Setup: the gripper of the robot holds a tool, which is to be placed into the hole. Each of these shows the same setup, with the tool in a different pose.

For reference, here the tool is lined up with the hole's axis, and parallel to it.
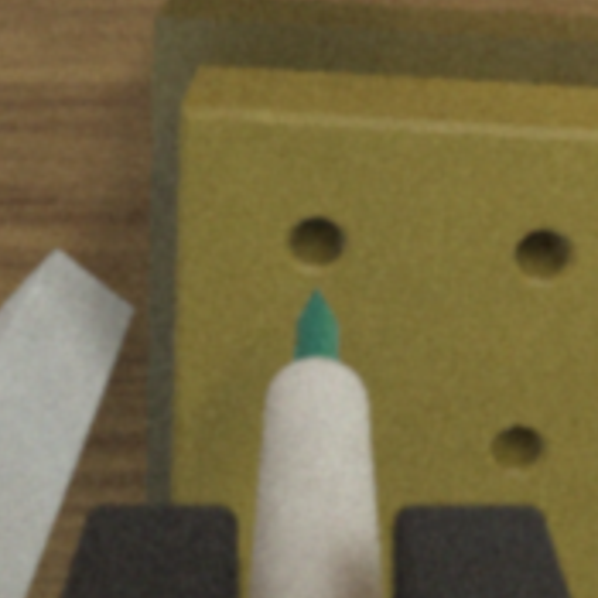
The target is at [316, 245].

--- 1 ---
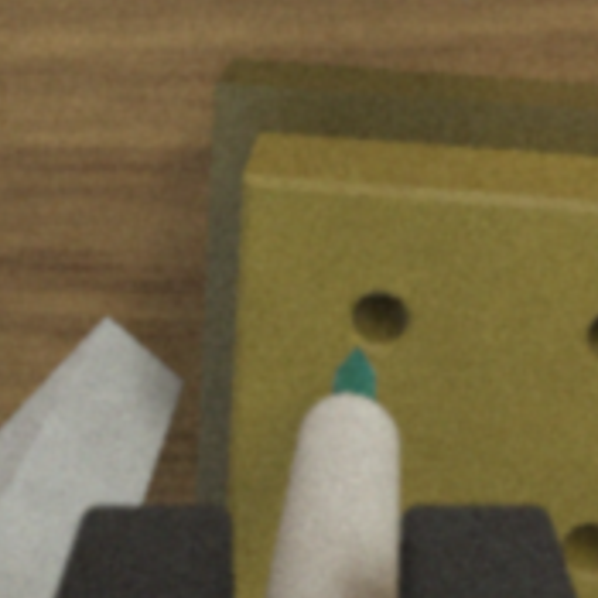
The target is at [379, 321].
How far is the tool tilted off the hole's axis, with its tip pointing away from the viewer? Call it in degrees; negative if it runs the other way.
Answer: 5.2
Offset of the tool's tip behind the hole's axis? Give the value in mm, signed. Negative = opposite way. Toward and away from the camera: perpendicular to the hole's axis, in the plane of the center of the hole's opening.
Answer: -0.2
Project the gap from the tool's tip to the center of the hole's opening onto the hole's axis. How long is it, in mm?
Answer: 6.2 mm

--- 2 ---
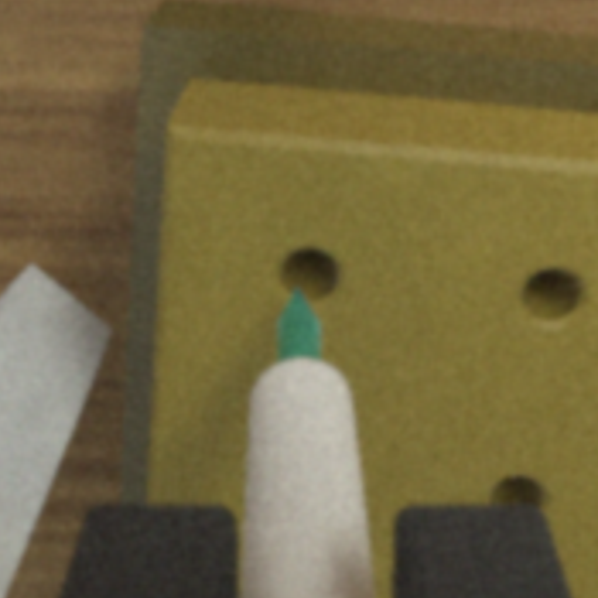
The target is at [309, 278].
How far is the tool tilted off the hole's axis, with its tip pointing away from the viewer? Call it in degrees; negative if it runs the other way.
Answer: 0.0
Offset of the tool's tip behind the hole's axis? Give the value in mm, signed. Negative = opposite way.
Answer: 0.0
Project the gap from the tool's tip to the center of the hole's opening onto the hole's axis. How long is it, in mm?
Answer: 2.6 mm

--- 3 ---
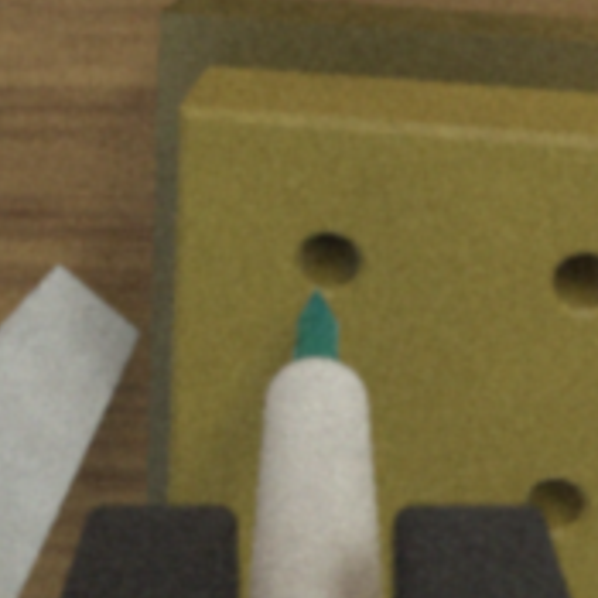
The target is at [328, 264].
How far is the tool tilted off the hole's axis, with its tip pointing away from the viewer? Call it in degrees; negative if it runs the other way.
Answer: -1.9
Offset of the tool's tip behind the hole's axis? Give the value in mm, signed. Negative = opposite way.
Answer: 3.2
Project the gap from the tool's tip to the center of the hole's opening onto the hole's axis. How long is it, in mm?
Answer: 0.2 mm

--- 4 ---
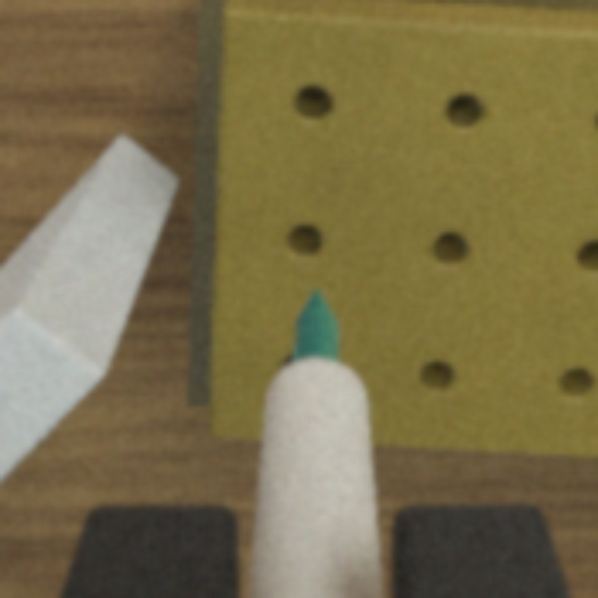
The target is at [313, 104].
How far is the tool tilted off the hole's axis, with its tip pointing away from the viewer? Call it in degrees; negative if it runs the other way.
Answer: 0.3
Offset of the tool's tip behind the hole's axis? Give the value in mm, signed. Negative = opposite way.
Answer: -0.2
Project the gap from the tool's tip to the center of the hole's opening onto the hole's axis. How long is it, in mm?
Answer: 60.8 mm

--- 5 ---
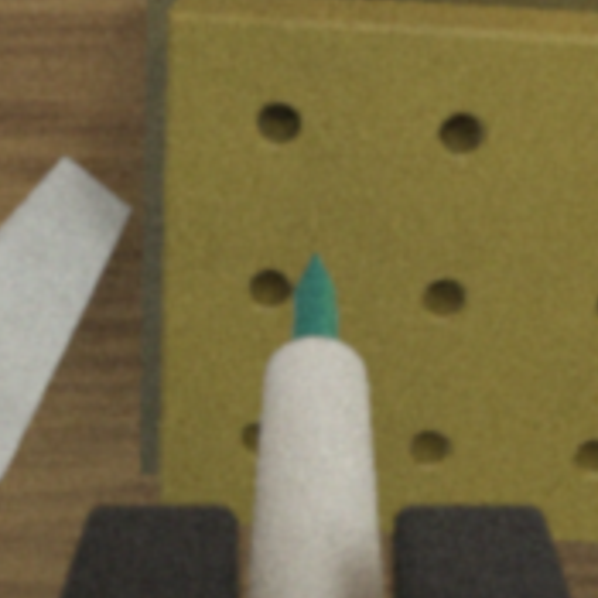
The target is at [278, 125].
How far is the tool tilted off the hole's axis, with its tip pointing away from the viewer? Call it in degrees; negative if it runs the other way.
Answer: -6.3
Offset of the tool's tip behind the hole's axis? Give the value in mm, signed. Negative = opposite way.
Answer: 0.8
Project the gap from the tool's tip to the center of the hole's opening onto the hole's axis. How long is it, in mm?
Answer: 35.7 mm

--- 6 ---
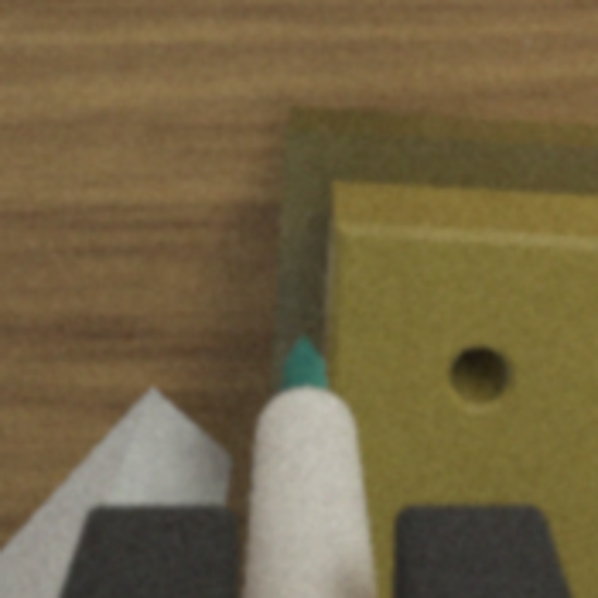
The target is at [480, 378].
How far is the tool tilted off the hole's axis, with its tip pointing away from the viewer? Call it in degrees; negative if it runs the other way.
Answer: -1.5
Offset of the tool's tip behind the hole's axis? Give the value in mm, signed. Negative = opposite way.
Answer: -8.2
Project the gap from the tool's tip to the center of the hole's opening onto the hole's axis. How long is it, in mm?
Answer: 0.2 mm

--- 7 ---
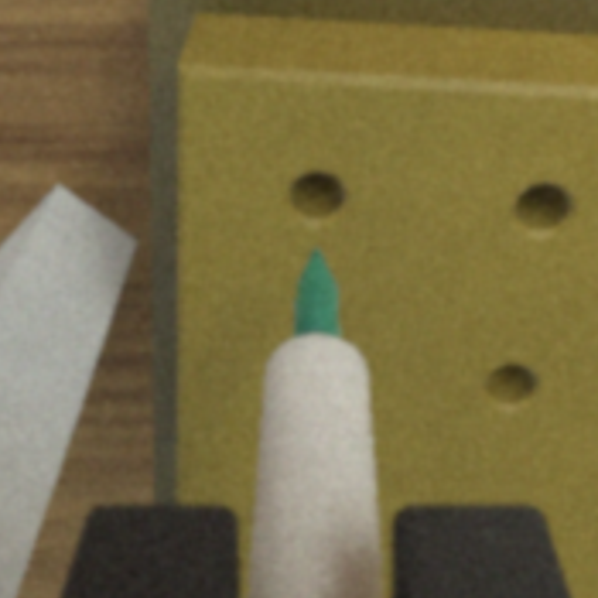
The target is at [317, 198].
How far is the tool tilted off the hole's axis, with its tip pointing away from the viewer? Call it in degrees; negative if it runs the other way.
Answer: 0.0
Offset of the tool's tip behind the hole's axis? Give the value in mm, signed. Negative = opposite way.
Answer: -1.1
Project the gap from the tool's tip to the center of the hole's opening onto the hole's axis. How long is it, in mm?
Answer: 11.4 mm
